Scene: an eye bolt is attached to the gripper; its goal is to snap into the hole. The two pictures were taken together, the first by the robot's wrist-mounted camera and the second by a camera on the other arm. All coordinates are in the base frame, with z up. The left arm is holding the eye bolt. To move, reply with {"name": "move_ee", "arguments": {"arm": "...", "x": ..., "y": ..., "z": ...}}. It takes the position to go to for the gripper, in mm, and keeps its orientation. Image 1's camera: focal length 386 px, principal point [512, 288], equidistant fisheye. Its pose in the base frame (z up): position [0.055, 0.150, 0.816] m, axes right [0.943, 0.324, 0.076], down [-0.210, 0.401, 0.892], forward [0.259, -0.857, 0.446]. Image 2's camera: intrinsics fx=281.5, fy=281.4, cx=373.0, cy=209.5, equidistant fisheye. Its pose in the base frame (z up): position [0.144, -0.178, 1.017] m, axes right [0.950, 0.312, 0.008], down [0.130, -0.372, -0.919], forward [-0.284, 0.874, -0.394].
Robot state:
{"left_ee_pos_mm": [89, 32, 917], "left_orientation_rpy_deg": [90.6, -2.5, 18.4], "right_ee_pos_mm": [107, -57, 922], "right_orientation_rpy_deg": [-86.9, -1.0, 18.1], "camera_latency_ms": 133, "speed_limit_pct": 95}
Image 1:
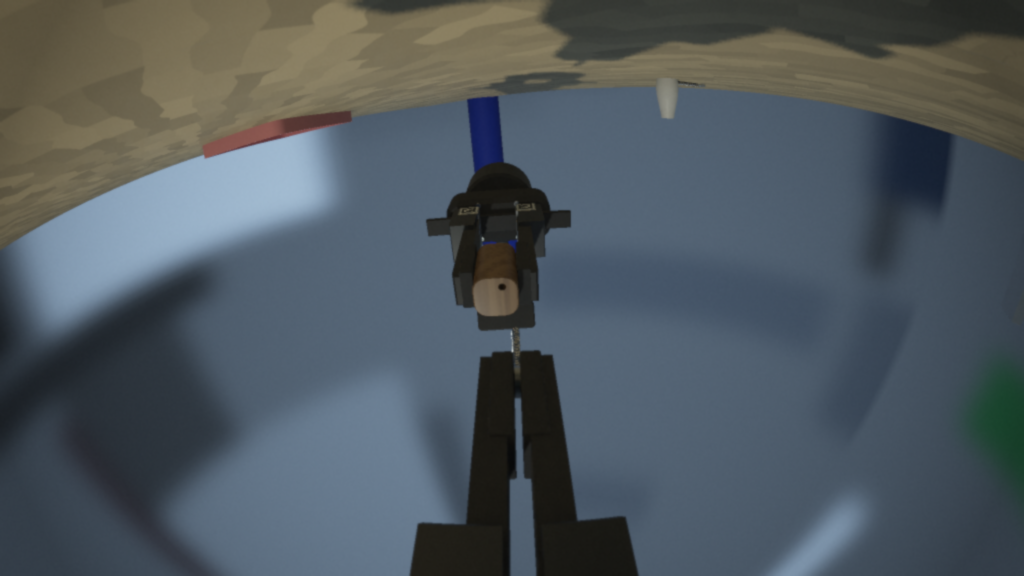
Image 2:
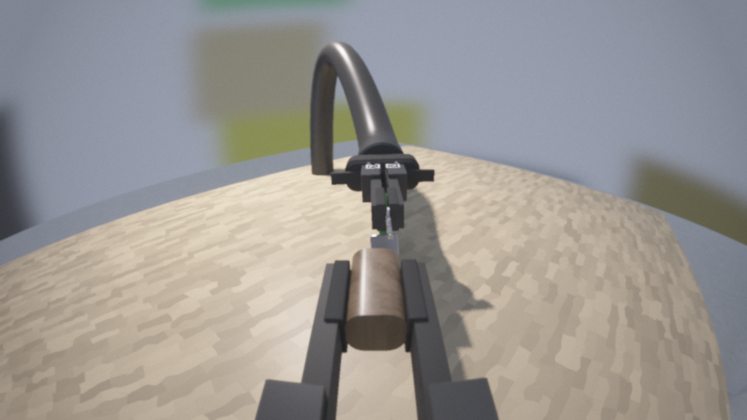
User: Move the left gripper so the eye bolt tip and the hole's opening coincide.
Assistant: {"name": "move_ee", "arguments": {"arm": "left", "x": 96, "y": -12, "z": 914}}

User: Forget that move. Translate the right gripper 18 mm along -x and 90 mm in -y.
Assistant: {"name": "move_ee", "arguments": {"arm": "right", "x": 89, "y": -147, "z": 922}}
